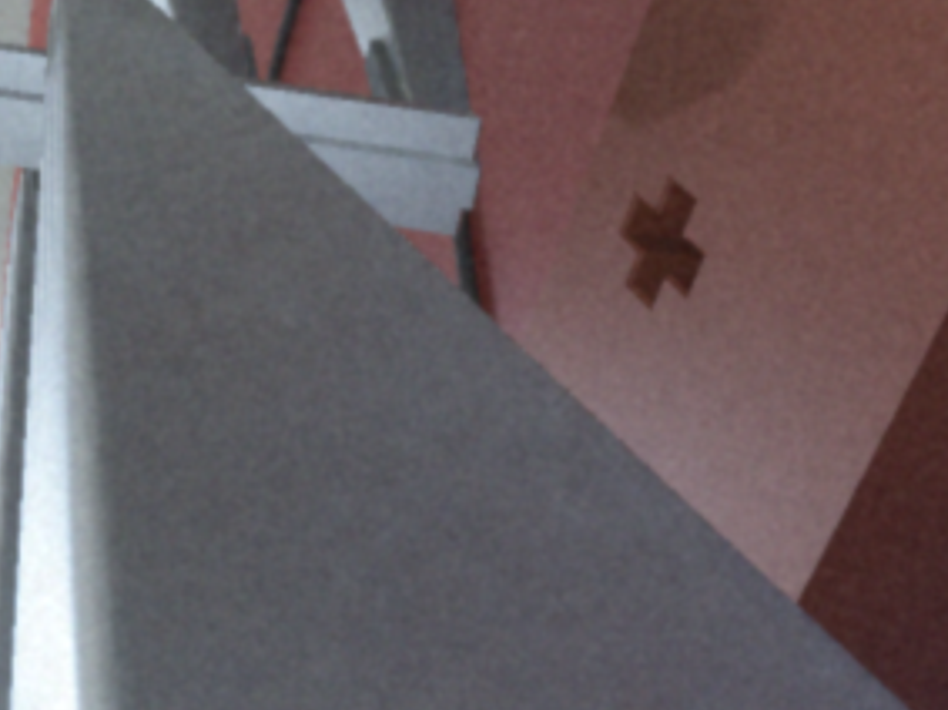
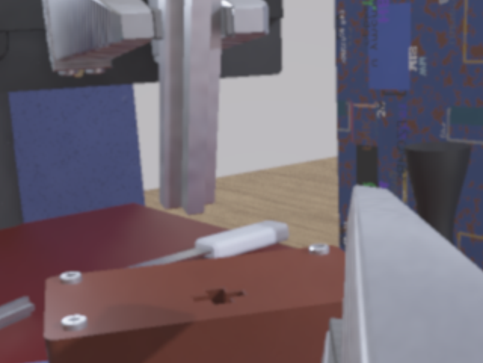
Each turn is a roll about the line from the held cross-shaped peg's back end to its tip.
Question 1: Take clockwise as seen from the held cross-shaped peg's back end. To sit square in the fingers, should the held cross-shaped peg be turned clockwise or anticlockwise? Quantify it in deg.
9° clockwise
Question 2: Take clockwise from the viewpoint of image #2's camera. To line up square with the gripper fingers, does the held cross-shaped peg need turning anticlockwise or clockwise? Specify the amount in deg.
9° clockwise
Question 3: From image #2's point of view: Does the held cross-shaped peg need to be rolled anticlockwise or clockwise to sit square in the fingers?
Clockwise
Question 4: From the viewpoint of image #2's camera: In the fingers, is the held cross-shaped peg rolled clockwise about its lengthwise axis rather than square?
No
